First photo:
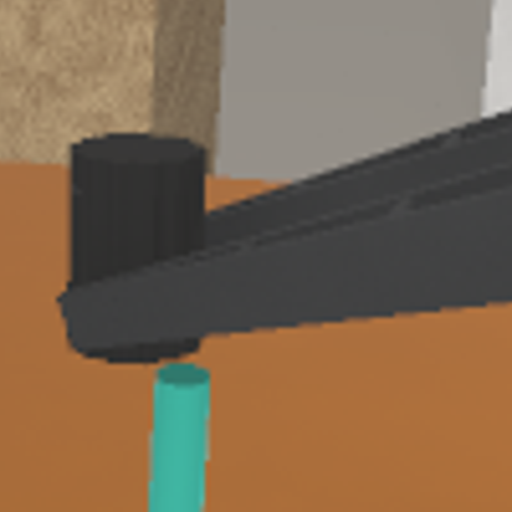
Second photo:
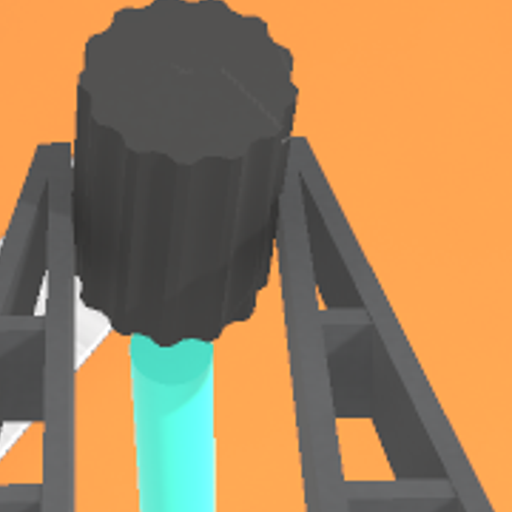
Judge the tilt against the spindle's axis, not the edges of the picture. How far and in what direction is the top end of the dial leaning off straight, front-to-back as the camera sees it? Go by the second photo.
4° away from the camera
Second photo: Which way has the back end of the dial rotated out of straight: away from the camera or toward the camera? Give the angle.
Away from the camera, 4°
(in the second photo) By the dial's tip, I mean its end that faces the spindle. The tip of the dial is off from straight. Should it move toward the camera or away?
away
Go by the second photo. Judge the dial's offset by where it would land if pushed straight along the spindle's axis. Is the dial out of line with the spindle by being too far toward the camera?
No
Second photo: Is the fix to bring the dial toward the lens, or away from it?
Toward the lens, 6 mm.
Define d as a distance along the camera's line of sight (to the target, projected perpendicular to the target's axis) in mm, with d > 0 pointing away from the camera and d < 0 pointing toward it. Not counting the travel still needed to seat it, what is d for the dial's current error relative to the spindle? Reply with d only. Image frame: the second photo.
6
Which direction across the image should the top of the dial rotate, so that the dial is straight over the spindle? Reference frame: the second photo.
Left
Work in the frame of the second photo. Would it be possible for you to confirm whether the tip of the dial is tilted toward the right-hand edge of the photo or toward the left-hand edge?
It is tilted toward the left-hand edge.
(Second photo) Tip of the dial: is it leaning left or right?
Left.
